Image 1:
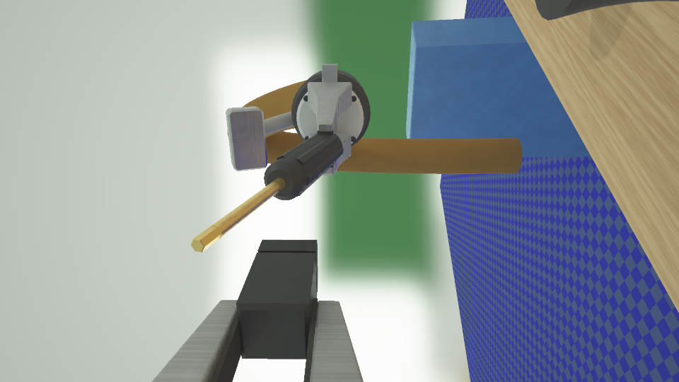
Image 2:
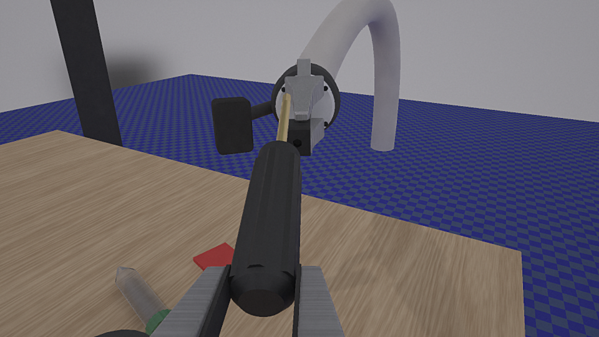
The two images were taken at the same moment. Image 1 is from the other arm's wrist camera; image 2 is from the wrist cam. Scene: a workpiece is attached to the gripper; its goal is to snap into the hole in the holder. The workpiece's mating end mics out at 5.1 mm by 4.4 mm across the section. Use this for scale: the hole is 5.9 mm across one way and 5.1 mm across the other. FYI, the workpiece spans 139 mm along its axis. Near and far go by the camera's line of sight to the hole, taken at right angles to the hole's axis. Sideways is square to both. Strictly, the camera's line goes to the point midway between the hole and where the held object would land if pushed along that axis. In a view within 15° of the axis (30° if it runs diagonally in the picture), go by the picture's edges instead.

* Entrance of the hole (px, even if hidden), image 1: (290, 262)
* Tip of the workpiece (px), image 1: (197, 245)
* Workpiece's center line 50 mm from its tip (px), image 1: (267, 193)
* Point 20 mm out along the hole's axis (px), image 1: (297, 234)
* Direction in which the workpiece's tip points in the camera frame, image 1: [-0.27, 0.33, -0.91]
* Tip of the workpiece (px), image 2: (286, 96)
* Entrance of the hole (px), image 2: (297, 143)
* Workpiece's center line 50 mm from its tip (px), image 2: (281, 139)
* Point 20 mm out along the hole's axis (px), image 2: (296, 152)
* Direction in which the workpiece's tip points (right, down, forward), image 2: [0.03, -0.58, 0.82]
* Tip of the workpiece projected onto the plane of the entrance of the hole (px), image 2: (287, 96)
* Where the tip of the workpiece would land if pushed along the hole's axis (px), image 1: (196, 247)
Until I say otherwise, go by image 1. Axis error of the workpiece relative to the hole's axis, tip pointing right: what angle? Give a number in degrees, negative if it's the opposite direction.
-14
